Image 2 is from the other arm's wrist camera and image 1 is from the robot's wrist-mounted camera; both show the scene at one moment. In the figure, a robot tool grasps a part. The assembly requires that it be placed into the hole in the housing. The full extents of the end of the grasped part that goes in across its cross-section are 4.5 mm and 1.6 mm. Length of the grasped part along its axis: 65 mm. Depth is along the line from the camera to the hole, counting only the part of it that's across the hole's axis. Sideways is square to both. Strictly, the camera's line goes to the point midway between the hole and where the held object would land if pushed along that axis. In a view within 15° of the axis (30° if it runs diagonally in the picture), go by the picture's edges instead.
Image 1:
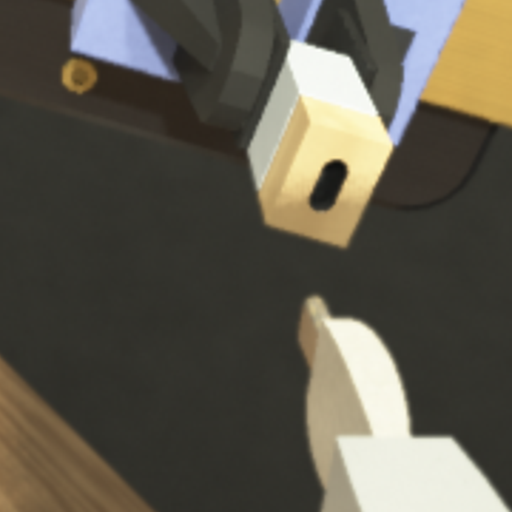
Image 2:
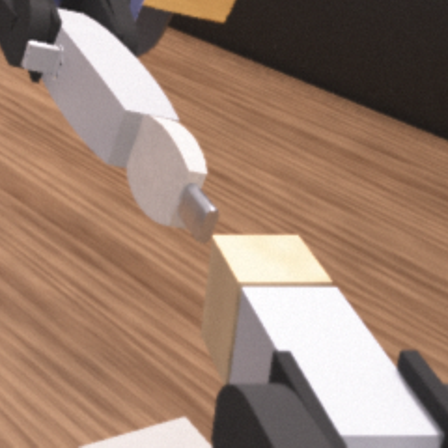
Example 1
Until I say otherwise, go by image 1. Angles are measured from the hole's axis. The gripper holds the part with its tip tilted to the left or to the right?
The tip is tilted to the left.

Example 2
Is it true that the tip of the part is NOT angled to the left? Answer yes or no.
no

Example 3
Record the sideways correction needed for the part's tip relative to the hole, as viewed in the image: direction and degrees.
Right, 4°

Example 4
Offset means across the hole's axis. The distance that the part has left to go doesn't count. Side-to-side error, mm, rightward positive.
-5 mm

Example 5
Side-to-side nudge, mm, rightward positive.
5 mm

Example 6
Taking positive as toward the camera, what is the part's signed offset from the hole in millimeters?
-2 mm

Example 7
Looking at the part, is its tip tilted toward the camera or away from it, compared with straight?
toward

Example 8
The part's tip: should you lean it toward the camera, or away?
away

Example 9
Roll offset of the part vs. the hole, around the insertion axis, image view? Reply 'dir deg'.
ccw 14
